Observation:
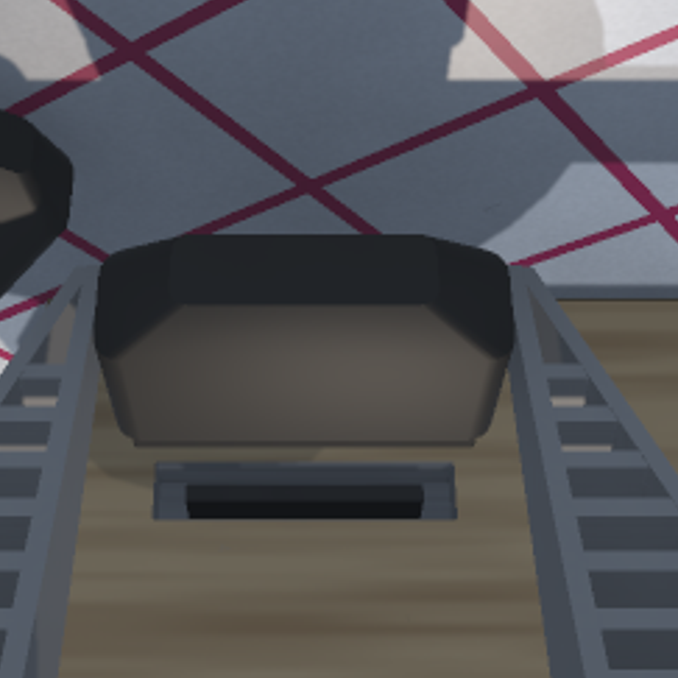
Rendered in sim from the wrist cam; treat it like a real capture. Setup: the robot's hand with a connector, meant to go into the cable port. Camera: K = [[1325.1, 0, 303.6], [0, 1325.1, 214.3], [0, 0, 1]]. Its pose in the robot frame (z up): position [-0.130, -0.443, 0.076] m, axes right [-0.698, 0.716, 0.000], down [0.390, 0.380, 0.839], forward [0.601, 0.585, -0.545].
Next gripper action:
It's lined up and straight, so push it straight in.

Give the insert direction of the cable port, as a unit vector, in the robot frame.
[0.72, 0.70, 0.00]

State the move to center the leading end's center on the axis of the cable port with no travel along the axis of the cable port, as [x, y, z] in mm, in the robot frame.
[0.0, 0.0, 0.0]

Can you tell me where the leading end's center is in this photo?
(304, 417)

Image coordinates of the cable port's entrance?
(304, 490)

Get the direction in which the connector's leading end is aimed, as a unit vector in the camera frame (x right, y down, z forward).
[0.00, 0.54, 0.84]

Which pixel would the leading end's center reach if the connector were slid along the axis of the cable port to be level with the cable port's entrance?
(304, 490)
